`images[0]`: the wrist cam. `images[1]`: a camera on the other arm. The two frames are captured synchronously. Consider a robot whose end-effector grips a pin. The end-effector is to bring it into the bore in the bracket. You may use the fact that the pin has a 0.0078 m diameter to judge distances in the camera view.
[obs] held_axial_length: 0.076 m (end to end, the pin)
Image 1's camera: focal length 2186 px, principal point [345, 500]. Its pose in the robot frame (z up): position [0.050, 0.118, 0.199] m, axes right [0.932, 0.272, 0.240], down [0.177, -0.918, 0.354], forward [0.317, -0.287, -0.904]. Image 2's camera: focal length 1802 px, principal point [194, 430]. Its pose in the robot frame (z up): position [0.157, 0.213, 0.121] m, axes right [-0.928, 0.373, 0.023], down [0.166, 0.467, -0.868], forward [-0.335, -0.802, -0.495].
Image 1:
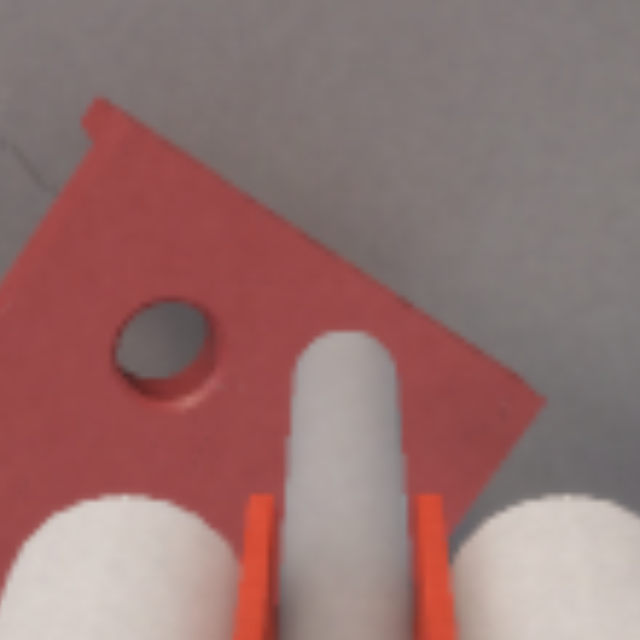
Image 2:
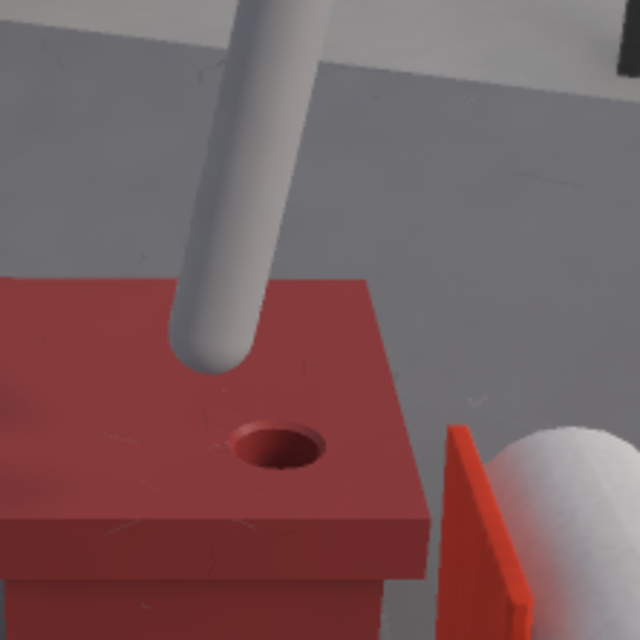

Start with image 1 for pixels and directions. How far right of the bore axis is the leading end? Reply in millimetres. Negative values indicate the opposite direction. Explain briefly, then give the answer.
Leading end at [345, 366], bore at [170, 354]
Gap along the axis ≈ 12.6 mm
Pushed straight in, it lands at [308, 320]
Its miss has a component of 139.2 px right
Scale that way ≈ 12.09 px/mm
Offset = 139.2 / 12.09 = 11.5 mm
So: 11.5

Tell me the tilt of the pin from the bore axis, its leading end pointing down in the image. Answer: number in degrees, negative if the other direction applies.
0

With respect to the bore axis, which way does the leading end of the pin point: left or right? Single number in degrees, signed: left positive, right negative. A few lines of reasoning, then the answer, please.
Leading end at [345, 366]
30 mm back along its center line: [345, 514]
If it were straight, that would be at [457, 505]
The difference has a component of 109.0 px left
At about 15.14 px/mm, that's 109.0 / 15.14 = 7.2 mm
Its rear end leans asin(7.2 / 30) = 14° that way, so its leading end points right
So: -14

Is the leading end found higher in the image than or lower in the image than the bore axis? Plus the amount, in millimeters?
higher, 2.1 mm

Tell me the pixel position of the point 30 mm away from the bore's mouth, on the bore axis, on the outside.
[243, 483]

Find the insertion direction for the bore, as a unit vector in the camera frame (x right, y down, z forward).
[-0.24, -0.35, 0.90]

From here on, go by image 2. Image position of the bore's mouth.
[277, 444]

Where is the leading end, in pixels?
[202, 370]

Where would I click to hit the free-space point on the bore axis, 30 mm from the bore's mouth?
[292, 157]

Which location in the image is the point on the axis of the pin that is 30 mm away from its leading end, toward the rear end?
[275, 44]

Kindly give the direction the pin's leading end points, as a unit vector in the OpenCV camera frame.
[-0.21, 0.92, 0.34]

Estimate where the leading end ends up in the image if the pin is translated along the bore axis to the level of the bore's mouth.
[198, 488]

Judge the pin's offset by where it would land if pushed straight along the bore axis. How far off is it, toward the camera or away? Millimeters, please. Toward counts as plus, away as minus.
+9.1 mm

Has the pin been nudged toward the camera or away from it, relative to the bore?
Toward it

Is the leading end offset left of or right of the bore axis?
left

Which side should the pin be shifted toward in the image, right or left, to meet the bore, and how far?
Right, 7.4 mm
